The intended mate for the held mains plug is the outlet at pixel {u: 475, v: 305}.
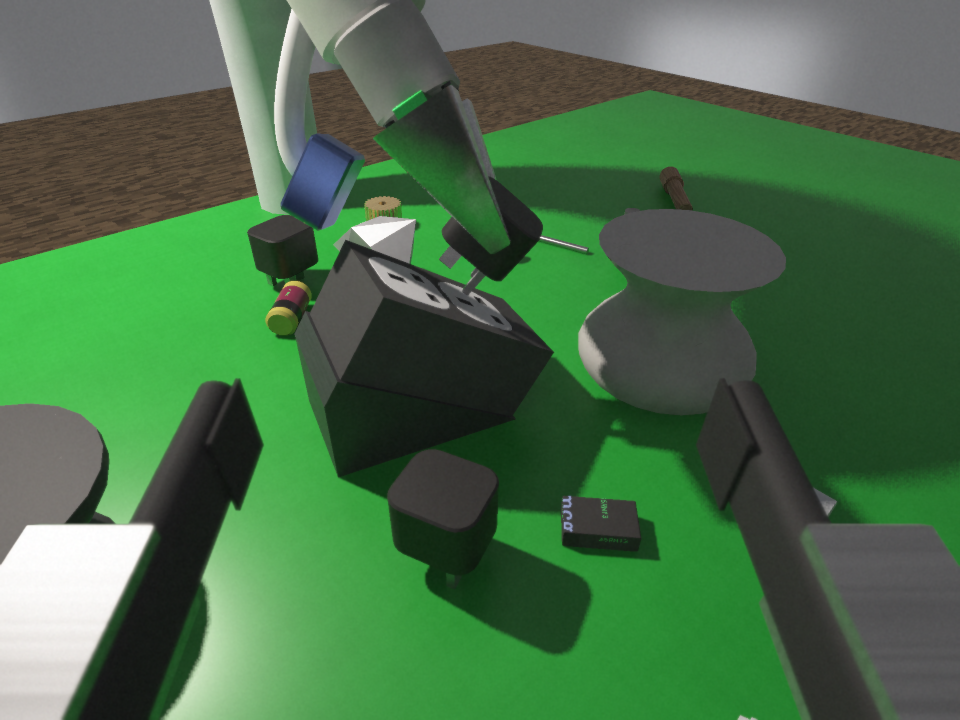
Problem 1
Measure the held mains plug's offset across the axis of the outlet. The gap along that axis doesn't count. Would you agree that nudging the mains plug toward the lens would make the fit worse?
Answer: Yes

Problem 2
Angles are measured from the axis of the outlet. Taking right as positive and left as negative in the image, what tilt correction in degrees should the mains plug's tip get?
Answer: 11°

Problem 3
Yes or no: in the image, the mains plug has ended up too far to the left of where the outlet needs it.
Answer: Yes

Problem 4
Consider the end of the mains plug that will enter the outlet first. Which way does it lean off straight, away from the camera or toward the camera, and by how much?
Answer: Away from the camera, 11°

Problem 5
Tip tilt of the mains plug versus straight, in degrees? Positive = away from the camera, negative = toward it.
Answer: +11°

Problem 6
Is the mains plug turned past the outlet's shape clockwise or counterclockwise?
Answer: clockwise
